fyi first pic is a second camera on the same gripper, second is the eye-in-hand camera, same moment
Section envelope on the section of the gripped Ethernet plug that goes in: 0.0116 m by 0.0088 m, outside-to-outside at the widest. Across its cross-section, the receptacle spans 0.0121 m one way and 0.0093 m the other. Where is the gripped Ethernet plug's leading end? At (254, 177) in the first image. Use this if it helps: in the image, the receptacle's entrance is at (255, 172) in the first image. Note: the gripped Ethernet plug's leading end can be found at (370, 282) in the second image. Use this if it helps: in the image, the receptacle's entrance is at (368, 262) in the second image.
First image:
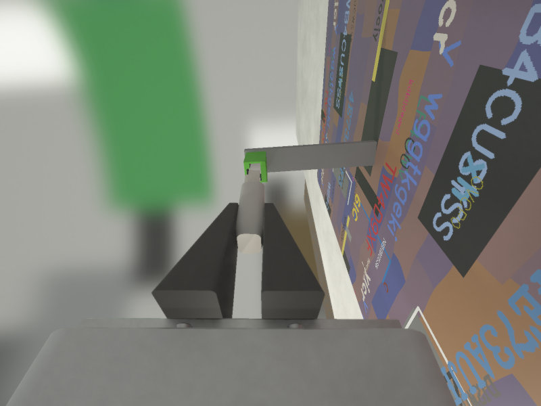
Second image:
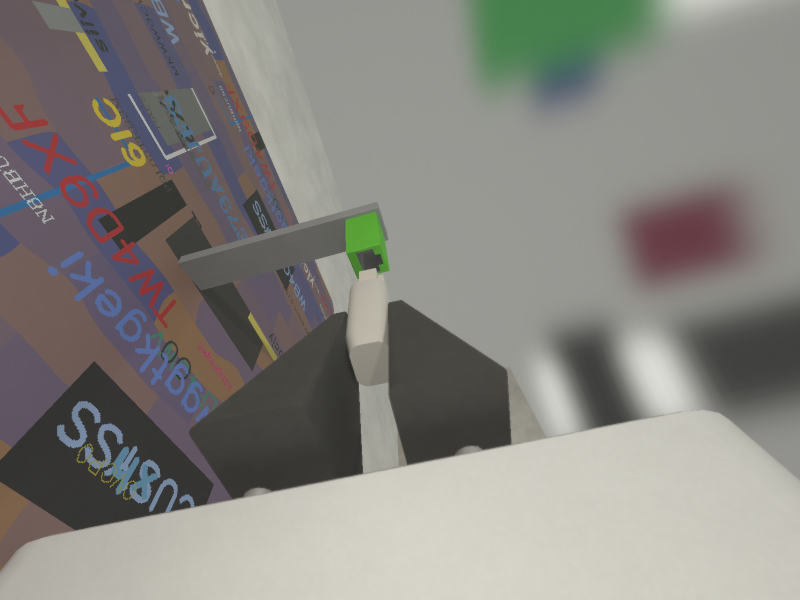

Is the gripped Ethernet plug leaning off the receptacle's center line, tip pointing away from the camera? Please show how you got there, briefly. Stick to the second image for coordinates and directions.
If it were straight, the gripped Ethernet plug would be seen about 41° from end-on
It's seen about 25° from end-on
Its back end leans 41 - 25 = 16° toward the camera, so its tip points away from the camera
=> Yes
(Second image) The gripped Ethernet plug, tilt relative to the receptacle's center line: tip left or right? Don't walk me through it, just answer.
Right
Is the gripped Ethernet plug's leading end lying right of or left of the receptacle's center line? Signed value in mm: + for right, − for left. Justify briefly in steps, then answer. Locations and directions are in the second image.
Tip at (370, 282), receptacle at (368, 262)
Gap along the axis ≈ 12.2 mm
Pushed straight in, it lands at (369, 263)
Its miss has a component of 0.4 px right
Scale that way ≈ 2.41 px/mm
Offset = 0.4 / 2.41 = 0.2 mm
=> +0.2
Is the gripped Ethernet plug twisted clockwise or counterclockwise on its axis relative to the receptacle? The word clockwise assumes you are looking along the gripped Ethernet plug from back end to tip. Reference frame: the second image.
Clockwise
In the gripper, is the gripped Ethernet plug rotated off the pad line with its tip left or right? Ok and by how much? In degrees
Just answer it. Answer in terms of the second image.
0 degrees
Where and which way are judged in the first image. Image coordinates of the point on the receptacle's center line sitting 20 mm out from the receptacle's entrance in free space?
(254, 183)
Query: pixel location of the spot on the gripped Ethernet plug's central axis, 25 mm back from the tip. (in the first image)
(252, 205)
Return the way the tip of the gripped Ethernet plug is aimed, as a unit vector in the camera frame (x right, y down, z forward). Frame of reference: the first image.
[0.00, -0.67, 0.75]
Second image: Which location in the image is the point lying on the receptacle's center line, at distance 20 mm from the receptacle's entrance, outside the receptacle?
(371, 295)
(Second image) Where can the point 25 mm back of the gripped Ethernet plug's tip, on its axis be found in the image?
(371, 314)
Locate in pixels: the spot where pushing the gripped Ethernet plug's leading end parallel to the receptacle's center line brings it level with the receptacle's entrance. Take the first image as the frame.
(255, 171)
